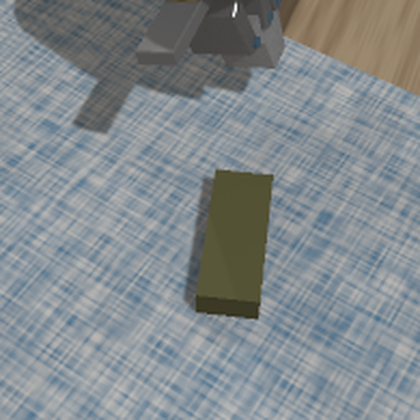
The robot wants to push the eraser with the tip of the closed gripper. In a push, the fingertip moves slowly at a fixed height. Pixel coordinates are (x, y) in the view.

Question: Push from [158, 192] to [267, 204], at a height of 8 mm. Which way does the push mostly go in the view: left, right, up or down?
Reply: right

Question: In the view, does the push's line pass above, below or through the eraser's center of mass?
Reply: Above it

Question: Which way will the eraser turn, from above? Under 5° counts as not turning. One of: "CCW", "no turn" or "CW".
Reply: CW
